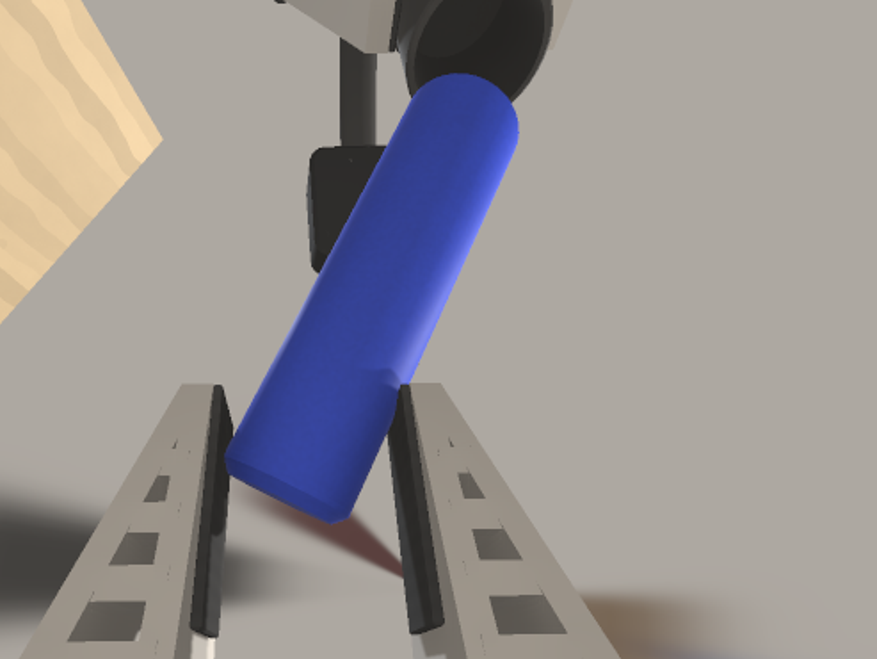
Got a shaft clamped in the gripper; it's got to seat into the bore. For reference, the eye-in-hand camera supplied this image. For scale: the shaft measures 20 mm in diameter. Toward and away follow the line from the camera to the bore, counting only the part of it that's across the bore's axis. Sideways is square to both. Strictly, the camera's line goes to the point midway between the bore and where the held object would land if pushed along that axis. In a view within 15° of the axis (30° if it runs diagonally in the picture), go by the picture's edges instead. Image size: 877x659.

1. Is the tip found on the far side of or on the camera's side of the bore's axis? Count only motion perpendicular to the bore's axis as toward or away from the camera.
far side
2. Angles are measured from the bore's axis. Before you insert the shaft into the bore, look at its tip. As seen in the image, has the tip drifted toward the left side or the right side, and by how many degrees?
The right side, 31 degrees
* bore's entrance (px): (476, 55)
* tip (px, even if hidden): (462, 125)
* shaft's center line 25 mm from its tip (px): (407, 239)
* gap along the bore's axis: 4.4 mm
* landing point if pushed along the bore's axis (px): (458, 112)
